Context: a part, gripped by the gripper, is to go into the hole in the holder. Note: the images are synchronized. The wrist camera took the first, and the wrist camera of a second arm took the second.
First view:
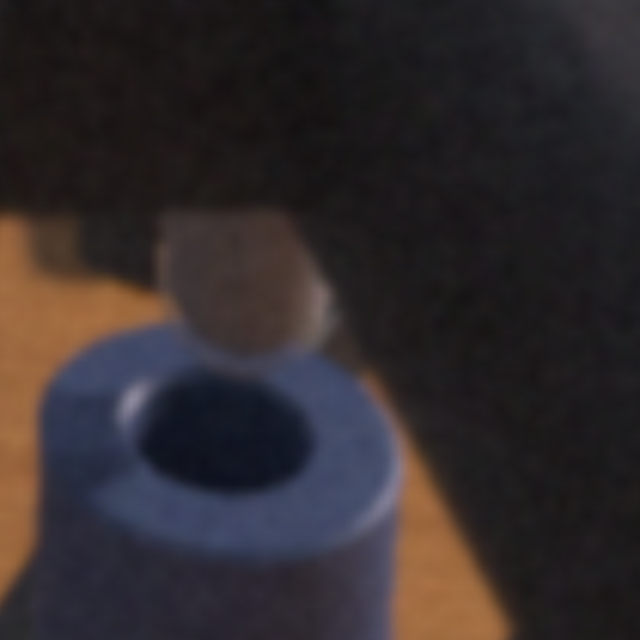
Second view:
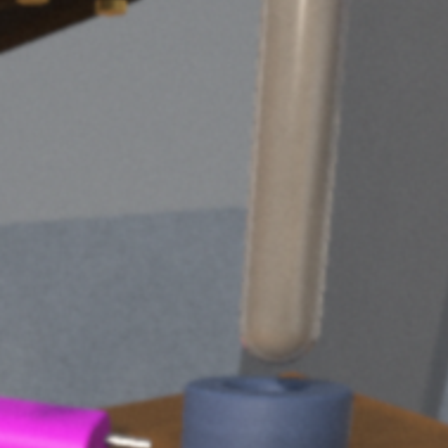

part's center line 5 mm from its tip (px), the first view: (241, 275)
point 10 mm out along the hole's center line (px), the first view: (223, 260)
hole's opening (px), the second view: (268, 385)
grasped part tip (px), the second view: (276, 364)
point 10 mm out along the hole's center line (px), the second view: (275, 293)
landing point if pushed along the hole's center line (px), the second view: (274, 388)
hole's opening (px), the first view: (217, 428)
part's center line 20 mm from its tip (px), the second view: (291, 168)
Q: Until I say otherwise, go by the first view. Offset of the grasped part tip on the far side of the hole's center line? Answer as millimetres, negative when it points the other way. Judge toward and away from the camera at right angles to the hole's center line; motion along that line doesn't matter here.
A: 2.4
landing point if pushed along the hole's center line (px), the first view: (236, 401)
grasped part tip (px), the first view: (238, 358)
